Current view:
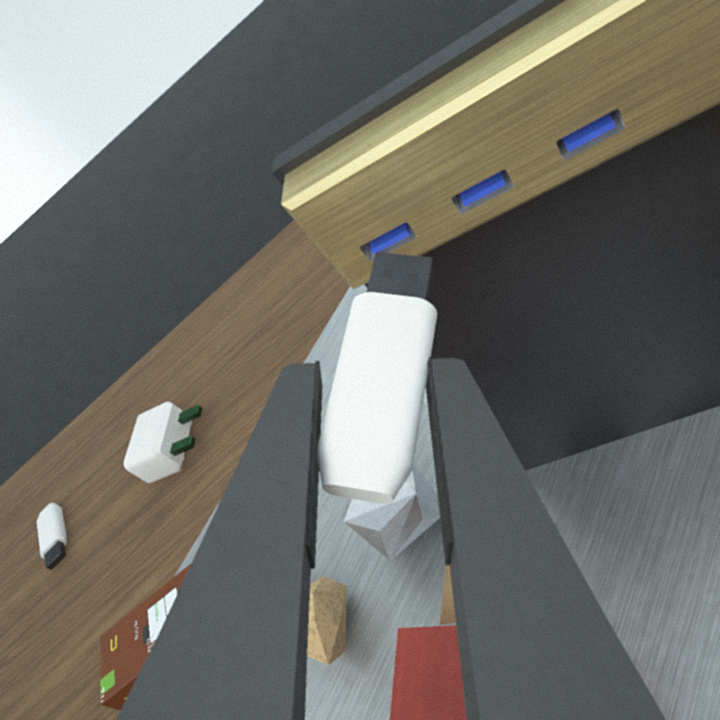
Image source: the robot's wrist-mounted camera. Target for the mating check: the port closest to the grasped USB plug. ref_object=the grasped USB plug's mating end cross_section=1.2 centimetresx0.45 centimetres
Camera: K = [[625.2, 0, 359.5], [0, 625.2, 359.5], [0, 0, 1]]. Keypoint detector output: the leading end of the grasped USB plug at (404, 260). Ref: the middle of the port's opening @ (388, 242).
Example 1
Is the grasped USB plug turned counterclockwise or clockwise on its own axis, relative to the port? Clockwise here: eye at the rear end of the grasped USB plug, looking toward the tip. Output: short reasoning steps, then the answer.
Across its tip, its midline runs from (376, 257) to (432, 263)
Matched to the port, that would run from (380, 267) to (429, 253)
So it's rolled about 30° clockwise
=> Clockwise
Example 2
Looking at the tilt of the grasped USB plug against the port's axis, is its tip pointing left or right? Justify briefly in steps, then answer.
Tip at (404, 260)
50 mm back along its center line: (358, 487)
If it were straight, that would be at (424, 459)
The difference has a component of 70.2 px left
At about 6.19 px/mm, that's 70.2 / 6.19 = 11.3 mm
Its rear end leans asin(11.3 / 50) = 13° that way, so its tip points right
=> Right
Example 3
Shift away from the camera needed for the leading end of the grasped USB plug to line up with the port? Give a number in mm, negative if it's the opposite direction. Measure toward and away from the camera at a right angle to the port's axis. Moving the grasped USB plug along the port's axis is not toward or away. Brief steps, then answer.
Tip at (404, 260), port at (388, 242)
Gap along the axis ≈ 10.7 mm
Pushed straight in, it lands at (401, 231)
Its miss has a component of 9.5 px toward the camera
Scale that way ≈ 3.74 px/mm
Offset = 9.5 / 3.74 = 2.5 mm
=> 2.5
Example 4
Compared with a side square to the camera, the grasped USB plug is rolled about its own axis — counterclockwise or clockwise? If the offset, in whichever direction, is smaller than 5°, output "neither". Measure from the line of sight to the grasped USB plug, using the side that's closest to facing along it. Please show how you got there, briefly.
Across its tip, its midline runs from (376, 257) to (432, 263)
Square to the camera, that would run from (376, 255) to (432, 266)
So it's rolled about 7° counterclockwise
=> Counterclockwise
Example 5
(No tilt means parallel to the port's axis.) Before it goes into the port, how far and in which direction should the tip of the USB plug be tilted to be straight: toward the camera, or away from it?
12° away from the camera
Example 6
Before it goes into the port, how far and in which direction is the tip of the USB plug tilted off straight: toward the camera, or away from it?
12° toward the camera
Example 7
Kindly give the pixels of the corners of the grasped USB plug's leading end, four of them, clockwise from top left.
(375, 250), (433, 256), (432, 270), (376, 264)
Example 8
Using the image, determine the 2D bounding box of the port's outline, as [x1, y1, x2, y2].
[358, 221, 417, 262]
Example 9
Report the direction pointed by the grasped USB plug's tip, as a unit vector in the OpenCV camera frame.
[0.19, -0.85, 0.50]
